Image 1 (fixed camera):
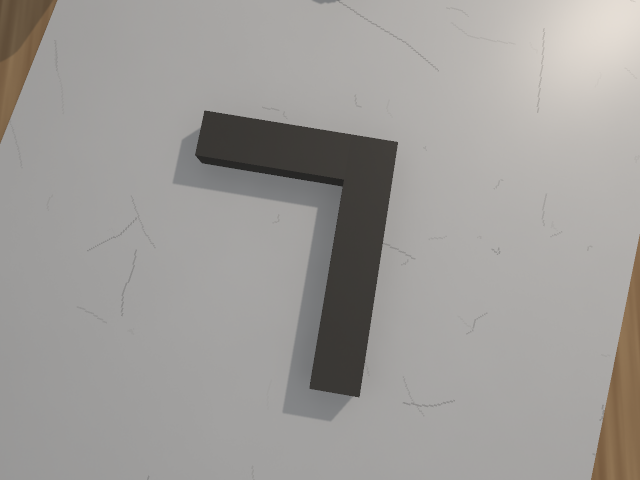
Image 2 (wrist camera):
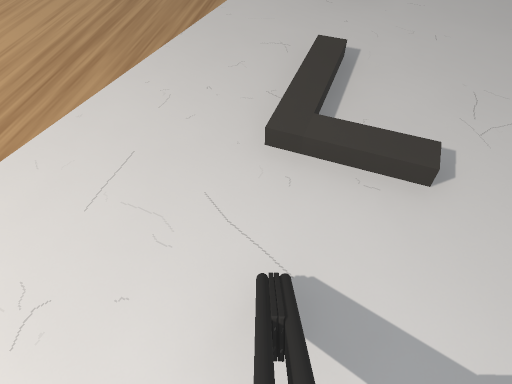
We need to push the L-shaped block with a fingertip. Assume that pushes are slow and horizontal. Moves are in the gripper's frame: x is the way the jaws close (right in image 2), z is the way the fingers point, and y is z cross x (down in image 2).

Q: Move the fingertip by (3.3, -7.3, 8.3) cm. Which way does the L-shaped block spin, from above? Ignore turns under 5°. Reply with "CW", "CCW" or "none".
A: none

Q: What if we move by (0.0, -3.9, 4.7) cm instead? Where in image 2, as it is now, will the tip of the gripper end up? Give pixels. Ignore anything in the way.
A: (270, 170)
